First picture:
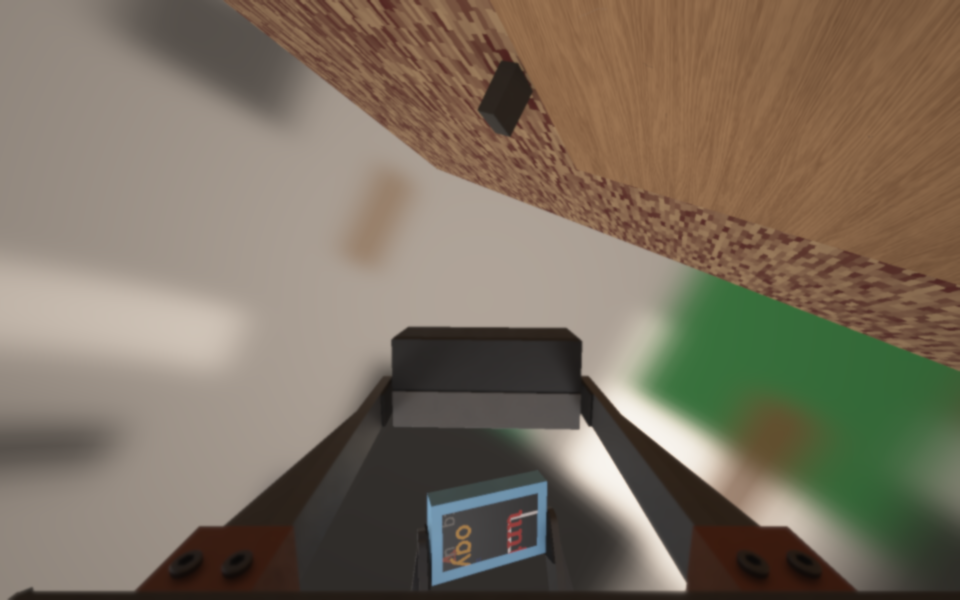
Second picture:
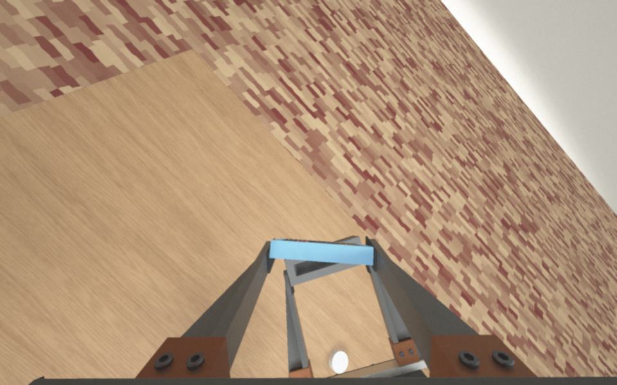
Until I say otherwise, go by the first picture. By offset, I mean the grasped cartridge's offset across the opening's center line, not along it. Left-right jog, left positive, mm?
1 mm

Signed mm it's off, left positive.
-1 mm

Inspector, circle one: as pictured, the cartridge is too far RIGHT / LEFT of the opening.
Right

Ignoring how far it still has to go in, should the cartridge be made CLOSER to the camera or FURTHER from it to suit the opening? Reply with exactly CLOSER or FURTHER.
CLOSER

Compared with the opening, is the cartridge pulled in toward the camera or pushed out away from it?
Pushed out

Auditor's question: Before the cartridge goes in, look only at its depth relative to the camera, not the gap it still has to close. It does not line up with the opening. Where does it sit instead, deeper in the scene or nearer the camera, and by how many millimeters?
Deeper in the scene, 16 mm
